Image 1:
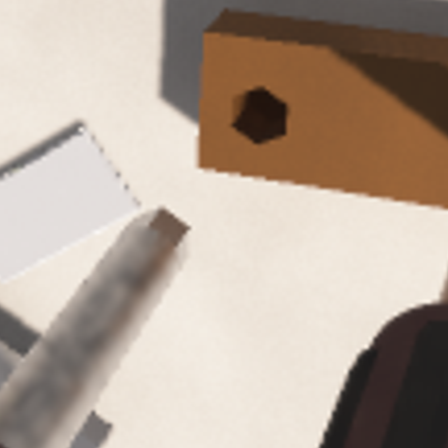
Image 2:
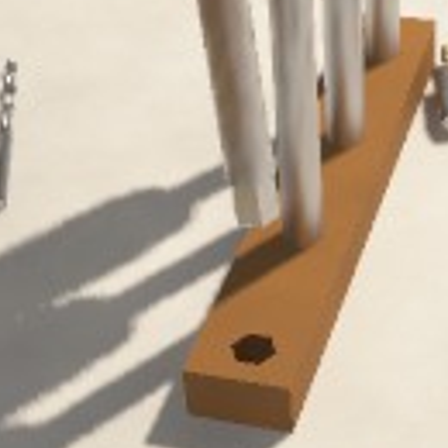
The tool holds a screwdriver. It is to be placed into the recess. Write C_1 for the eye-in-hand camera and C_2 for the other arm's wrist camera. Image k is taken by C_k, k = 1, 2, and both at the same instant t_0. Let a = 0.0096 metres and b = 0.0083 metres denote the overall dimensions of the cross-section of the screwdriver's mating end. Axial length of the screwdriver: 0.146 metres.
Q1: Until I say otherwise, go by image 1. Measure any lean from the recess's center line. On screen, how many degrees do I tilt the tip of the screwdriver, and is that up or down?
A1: 5°, up

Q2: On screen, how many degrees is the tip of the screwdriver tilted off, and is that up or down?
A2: 5°, down

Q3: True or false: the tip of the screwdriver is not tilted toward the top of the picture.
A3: True

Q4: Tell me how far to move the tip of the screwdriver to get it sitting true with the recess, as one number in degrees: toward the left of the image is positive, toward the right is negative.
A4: -3°

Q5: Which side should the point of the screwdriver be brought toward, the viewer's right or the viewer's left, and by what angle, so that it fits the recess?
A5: The viewer's right, 3°

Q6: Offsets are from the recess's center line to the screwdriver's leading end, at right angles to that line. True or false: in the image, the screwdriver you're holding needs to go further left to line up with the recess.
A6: False

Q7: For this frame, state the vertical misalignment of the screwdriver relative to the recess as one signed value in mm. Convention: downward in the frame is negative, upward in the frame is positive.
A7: -5 mm

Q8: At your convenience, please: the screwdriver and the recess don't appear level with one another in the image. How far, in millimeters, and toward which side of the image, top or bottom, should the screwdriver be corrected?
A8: Toward the top, 5 mm
